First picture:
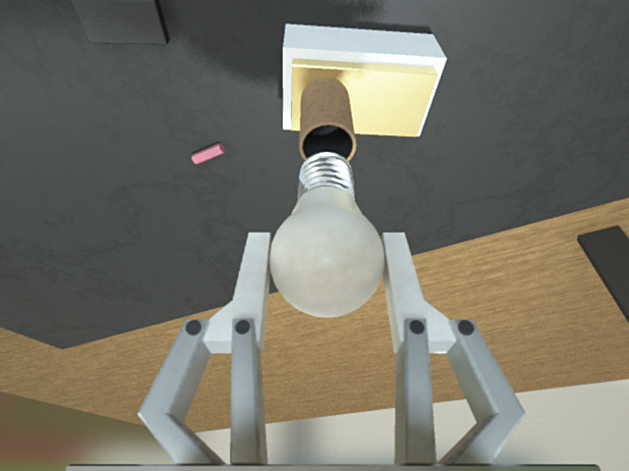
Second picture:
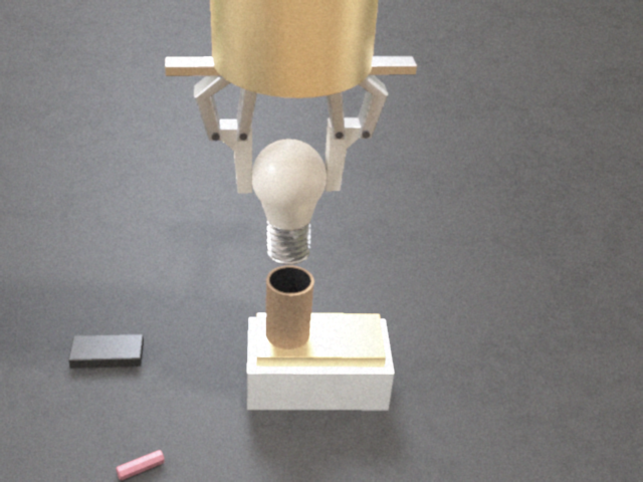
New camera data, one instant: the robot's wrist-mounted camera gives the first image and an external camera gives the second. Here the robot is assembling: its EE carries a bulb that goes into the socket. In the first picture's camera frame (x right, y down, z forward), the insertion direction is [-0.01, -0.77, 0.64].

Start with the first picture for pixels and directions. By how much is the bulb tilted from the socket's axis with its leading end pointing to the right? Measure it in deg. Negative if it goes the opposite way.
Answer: 1
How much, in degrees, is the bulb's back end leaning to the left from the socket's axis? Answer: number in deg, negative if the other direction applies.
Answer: 1
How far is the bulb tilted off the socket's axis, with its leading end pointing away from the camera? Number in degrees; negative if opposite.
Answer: 4
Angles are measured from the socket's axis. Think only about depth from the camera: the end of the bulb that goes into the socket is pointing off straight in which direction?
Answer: Away from the camera
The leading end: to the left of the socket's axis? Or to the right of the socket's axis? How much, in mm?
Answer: 1.5 mm left
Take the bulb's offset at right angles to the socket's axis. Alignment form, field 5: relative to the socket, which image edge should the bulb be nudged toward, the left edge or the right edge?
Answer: Right edge
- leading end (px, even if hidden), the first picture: x=326, y=173
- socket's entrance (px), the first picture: x=327, y=147
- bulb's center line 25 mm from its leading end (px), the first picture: x=326, y=208
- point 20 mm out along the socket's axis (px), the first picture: x=329, y=172
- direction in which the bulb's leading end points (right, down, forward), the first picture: [0.02, -0.73, 0.68]
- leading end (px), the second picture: x=289, y=253
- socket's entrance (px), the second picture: x=290, y=280
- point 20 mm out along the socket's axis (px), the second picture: x=291, y=254
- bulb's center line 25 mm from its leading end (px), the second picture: x=289, y=219
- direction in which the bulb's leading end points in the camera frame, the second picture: [-0.03, 0.84, 0.54]
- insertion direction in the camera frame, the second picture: [-0.06, 0.81, 0.59]
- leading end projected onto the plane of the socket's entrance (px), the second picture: x=287, y=280
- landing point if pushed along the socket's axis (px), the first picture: x=324, y=147
